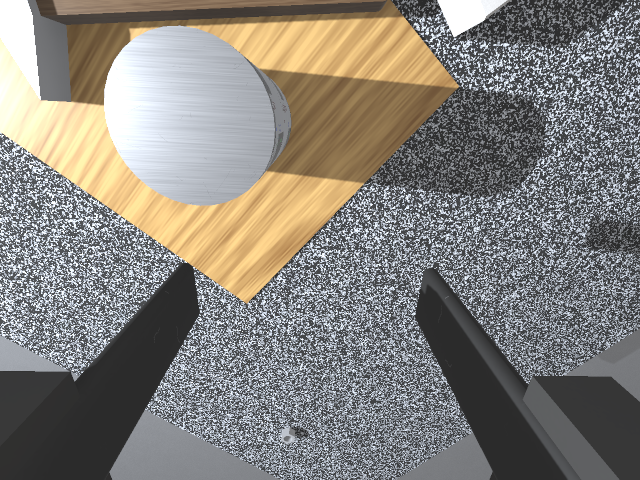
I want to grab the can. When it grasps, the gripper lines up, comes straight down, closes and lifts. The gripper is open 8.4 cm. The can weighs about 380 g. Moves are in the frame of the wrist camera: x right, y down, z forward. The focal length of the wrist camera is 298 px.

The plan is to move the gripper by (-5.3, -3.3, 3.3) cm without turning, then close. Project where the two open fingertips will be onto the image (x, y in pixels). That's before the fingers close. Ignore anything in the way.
(114, 211) and (288, 215)

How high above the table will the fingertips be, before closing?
11.3 cm

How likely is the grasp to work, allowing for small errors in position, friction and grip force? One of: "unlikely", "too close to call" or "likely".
unlikely

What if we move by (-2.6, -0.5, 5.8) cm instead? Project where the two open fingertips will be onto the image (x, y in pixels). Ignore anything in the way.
(193, 265) and (340, 268)

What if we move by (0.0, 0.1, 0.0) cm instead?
(197, 293) and (418, 297)

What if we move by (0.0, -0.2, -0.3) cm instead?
(194, 287) and (421, 291)
